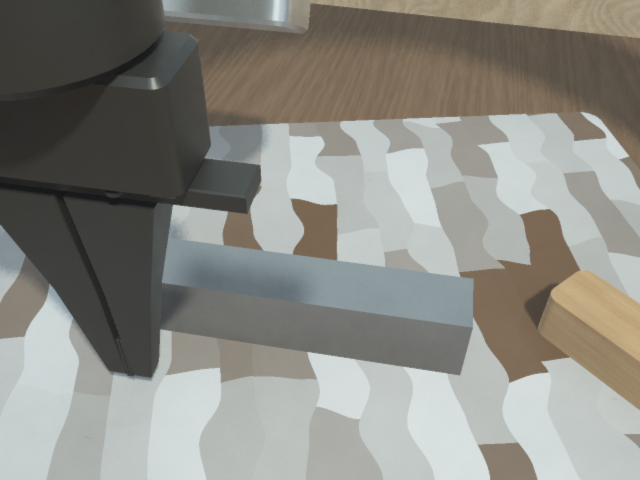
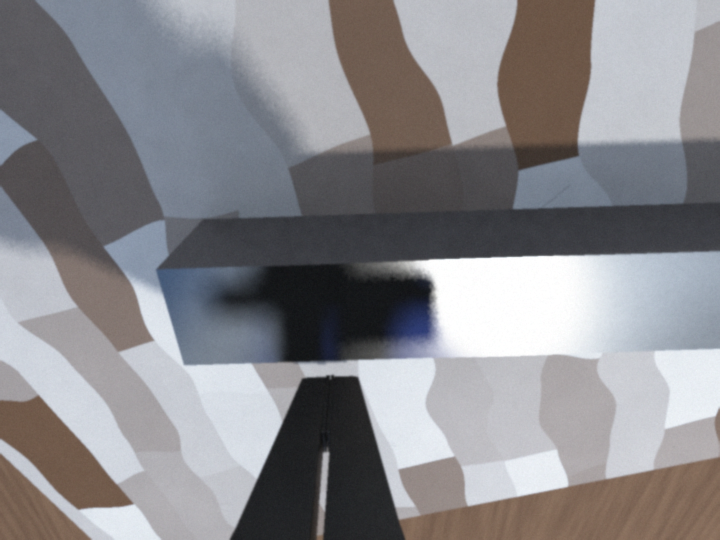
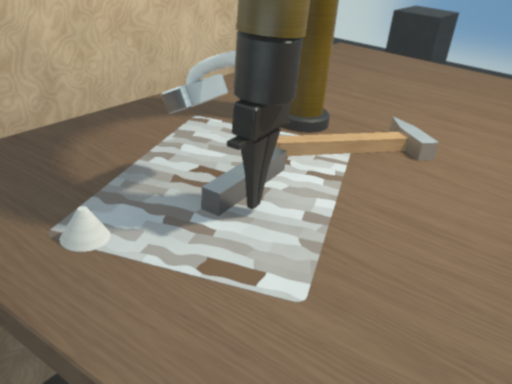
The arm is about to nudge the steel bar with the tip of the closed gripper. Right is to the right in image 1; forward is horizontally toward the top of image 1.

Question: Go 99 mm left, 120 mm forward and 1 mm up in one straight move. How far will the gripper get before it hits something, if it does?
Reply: About 33 mm
